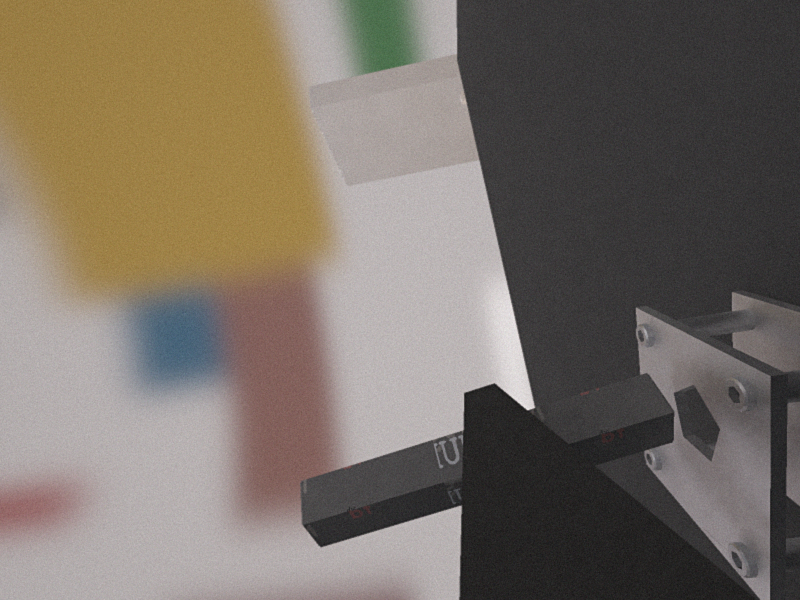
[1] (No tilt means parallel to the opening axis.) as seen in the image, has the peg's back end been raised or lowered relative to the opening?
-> it's been lowered.

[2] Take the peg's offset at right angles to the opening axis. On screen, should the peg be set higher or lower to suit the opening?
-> lower

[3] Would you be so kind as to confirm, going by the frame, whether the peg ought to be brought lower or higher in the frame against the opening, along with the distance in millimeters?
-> Lower, 4 mm
